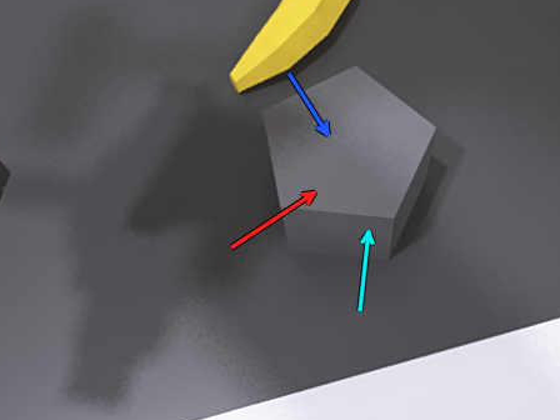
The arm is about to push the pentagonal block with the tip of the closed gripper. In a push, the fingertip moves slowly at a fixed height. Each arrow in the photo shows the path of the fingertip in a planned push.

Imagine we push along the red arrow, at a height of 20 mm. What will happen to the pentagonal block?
It slides along with almost no turn.
